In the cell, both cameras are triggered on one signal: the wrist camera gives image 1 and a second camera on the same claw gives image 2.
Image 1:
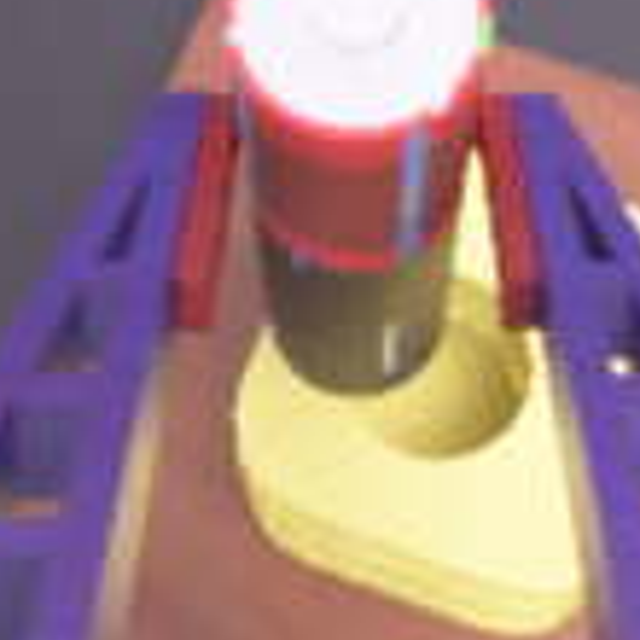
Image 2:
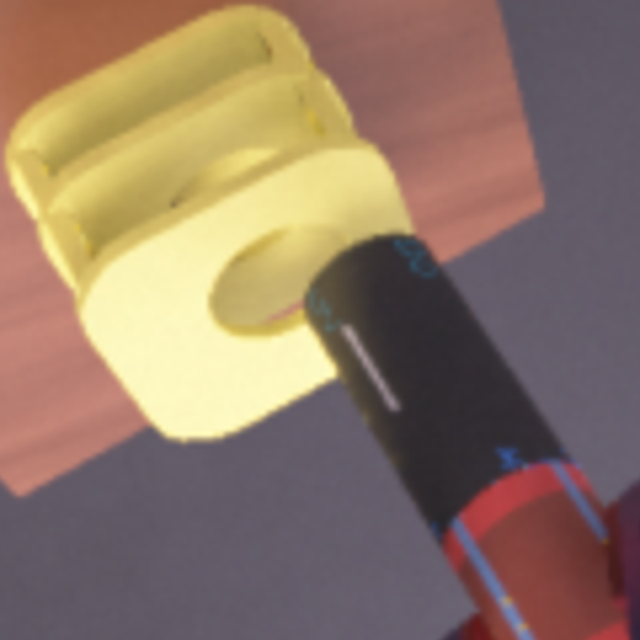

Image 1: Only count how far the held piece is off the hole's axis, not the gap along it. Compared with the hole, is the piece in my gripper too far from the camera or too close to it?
It's too far from the camera.
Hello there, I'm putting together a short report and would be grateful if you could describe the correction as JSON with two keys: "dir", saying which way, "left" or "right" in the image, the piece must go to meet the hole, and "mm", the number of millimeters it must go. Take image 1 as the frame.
{"dir": "right", "mm": 8.6}
